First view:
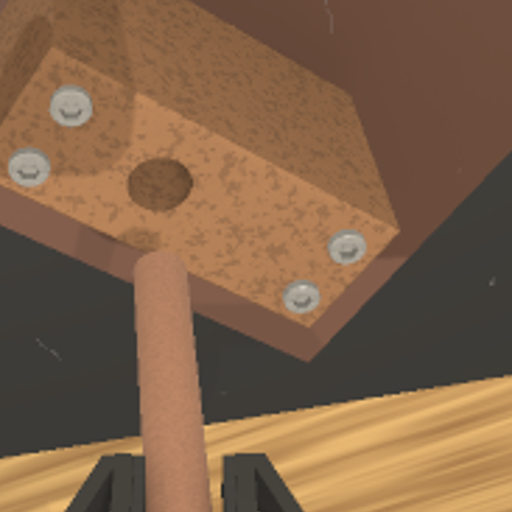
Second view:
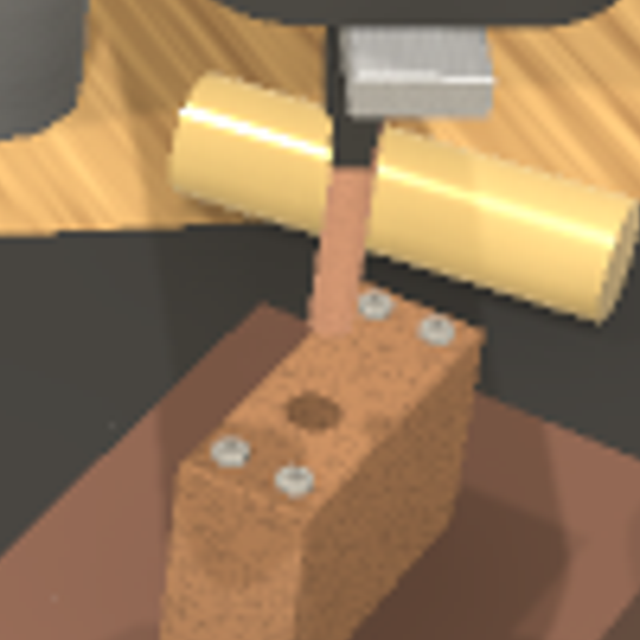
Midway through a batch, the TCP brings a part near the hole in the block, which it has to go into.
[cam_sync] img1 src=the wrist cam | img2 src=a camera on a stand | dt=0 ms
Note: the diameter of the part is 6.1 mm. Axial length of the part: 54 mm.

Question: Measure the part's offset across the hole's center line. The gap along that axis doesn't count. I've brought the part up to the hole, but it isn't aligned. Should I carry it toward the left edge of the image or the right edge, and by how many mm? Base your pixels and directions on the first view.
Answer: The right edge, 1 mm
